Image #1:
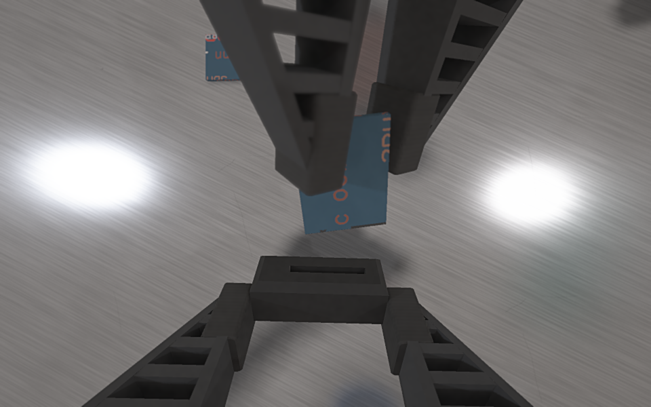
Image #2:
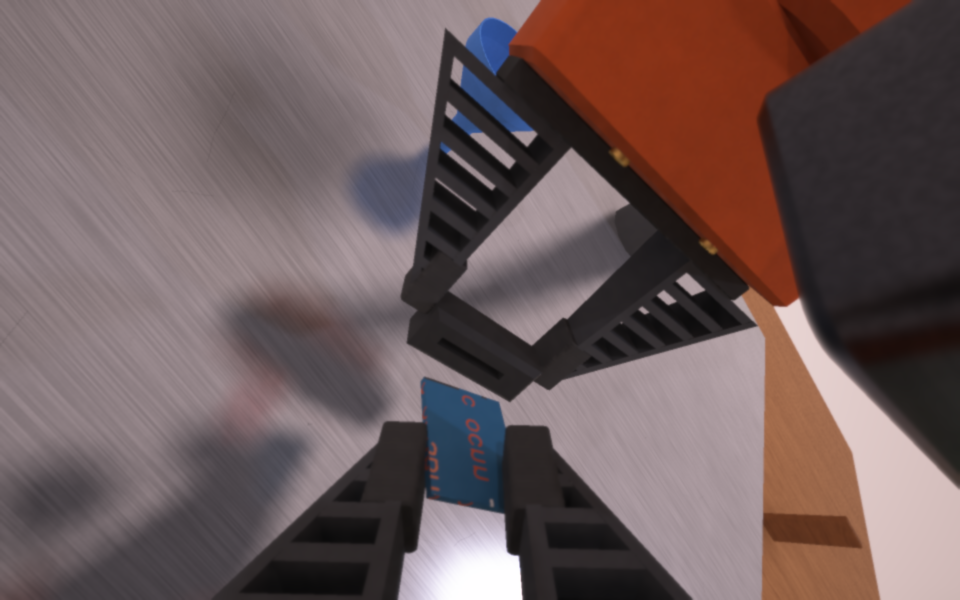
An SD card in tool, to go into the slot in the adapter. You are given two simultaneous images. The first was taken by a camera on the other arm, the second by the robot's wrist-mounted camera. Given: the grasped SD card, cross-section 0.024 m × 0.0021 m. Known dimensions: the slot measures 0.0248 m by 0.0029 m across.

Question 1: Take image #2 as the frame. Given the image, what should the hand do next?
Tilt the SD card's rear end 4.9° to the left and 4.1° toward the viewer, pivoting on its leading end. Turn it 6.1° clockwise, as seen from its rear end. Move the SD card 3.6 mm to the right and 2.9 mm away from the viewer. Then push it straight in.
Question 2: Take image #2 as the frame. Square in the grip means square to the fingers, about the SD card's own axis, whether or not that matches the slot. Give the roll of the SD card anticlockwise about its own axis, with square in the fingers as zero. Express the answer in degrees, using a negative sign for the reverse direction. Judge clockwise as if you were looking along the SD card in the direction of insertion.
-31.2
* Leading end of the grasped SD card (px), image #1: [345, 227]
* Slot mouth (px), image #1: [327, 269]
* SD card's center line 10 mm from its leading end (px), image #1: [343, 198]
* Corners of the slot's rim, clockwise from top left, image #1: [290, 265], [365, 267], [366, 274], [289, 271]
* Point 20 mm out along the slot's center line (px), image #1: [330, 218]
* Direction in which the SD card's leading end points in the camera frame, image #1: [0.08, 0.86, 0.51]
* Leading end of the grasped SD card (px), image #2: [461, 391]
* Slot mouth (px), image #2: [471, 359]
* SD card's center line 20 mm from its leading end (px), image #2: [471, 456]
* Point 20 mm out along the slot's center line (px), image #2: [475, 406]
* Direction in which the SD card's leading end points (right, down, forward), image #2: [-0.16, -0.56, 0.81]
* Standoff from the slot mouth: 16.8 mm
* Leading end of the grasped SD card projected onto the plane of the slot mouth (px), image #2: [459, 352]
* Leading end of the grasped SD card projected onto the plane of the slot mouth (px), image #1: [341, 269]
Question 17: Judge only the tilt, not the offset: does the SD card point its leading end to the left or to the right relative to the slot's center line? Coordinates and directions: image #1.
Right
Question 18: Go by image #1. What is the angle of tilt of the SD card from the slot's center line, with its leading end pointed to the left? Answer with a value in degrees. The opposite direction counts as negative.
-6.3
